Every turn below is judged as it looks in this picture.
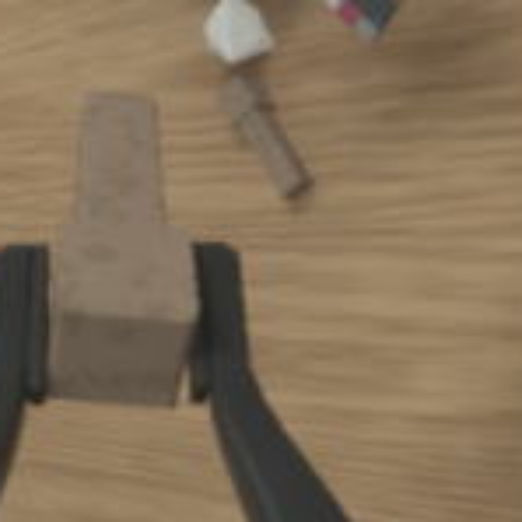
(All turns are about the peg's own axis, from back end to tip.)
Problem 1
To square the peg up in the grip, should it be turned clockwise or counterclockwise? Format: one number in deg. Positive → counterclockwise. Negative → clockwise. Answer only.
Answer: 8

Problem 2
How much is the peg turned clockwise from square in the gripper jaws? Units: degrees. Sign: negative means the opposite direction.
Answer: 8
